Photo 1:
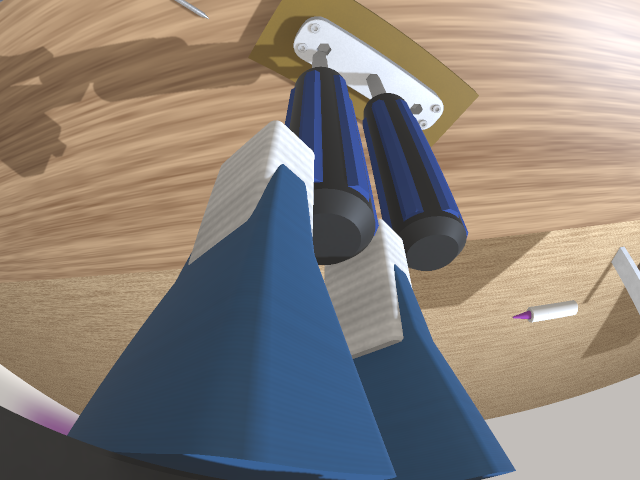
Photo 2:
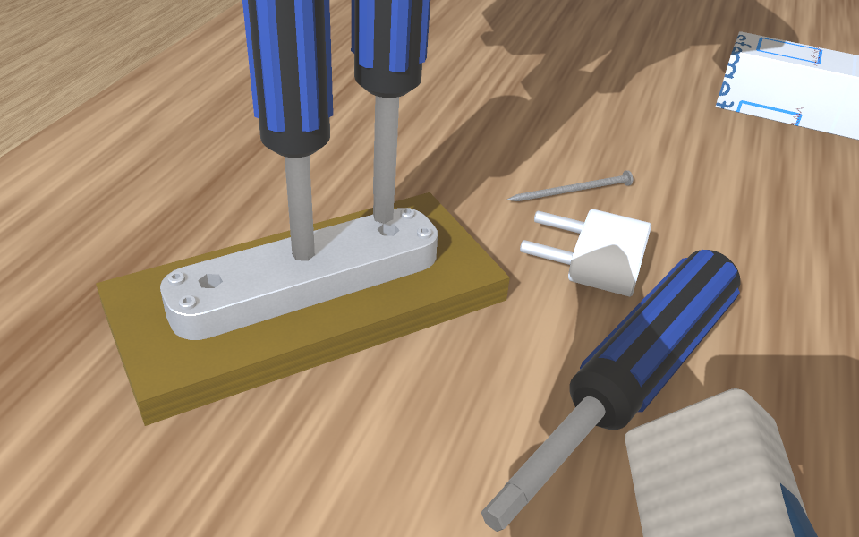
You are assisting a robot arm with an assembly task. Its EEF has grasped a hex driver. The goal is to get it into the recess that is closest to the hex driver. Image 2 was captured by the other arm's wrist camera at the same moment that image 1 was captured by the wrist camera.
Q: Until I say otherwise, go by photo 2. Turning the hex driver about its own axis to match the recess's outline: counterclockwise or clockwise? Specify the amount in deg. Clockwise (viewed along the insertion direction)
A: Counterclockwise, 17.1 deg
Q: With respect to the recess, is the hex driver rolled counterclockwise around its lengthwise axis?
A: No
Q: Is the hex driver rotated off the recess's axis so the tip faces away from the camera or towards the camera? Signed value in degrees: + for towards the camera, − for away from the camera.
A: -0.9
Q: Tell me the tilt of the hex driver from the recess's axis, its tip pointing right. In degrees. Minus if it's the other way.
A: -1.0
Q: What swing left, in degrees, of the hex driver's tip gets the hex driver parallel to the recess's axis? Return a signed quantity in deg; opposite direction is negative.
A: -1.0
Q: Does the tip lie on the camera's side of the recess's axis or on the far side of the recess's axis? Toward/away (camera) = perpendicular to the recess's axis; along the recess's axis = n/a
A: Far side
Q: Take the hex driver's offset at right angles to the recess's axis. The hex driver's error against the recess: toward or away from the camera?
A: Away
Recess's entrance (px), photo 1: (324, 49)
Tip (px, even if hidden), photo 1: (319, 57)
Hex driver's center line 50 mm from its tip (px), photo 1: (320, 91)
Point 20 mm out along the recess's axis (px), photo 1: (324, 60)
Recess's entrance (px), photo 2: (388, 229)
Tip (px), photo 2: (383, 217)
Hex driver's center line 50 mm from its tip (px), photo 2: (387, 78)
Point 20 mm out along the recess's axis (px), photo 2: (389, 178)
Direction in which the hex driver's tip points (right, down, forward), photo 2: [-0.07, 0.76, 0.65]
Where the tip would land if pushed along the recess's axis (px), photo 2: (383, 223)
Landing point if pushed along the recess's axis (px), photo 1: (319, 55)
